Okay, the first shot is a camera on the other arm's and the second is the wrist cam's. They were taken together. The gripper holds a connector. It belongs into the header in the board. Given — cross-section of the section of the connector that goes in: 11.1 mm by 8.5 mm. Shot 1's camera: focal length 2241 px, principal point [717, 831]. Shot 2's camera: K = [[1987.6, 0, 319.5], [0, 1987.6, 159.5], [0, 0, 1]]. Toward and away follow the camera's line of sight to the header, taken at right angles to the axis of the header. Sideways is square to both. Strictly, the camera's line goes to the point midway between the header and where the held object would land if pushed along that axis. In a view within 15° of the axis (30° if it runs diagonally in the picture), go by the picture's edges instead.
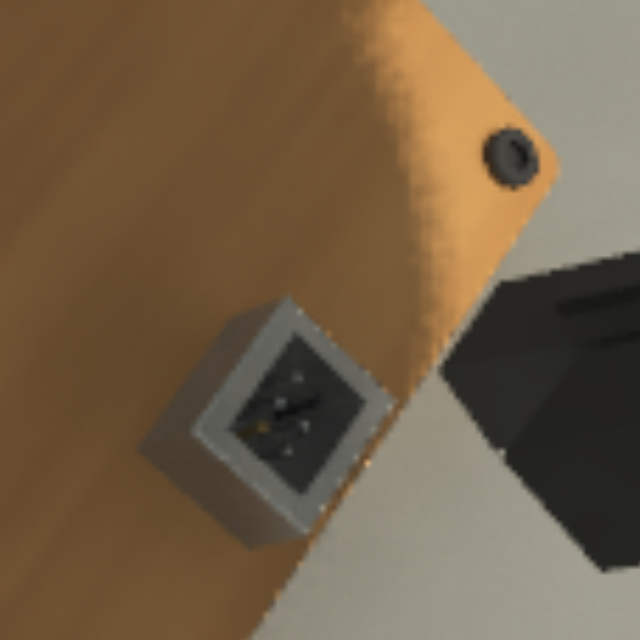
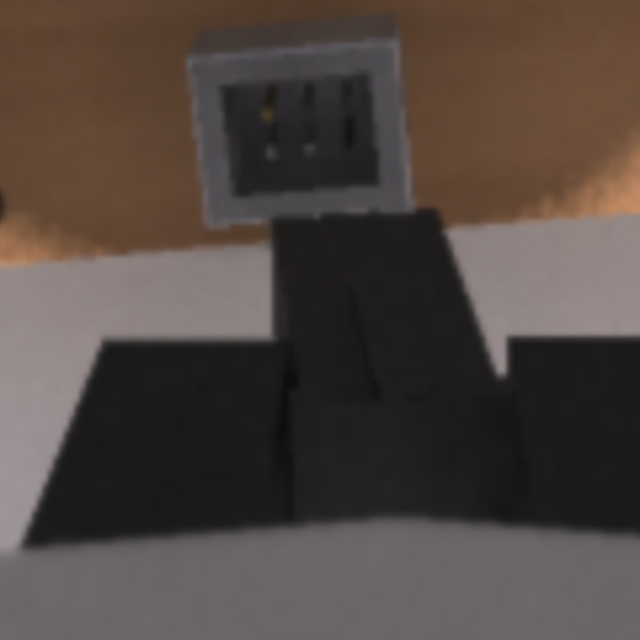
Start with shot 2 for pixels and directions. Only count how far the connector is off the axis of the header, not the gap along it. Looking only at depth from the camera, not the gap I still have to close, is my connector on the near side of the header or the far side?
It's on the far side.
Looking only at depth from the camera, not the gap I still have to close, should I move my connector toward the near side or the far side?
Toward the near side.
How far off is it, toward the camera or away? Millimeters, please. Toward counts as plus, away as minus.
-3.0 mm
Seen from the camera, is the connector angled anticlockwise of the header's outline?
No
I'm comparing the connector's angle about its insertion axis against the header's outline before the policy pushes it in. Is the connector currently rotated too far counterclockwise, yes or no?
No.
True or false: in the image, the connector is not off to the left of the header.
True
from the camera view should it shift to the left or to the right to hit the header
to the left
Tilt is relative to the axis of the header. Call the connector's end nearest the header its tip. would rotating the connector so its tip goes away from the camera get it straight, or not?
yes
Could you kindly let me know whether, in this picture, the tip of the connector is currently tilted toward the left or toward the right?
The tip is tilted toward the left.
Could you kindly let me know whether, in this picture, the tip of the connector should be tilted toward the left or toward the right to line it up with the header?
The tip should be tilted toward the right.
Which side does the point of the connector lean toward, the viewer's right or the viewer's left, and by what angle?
The viewer's left, 9°
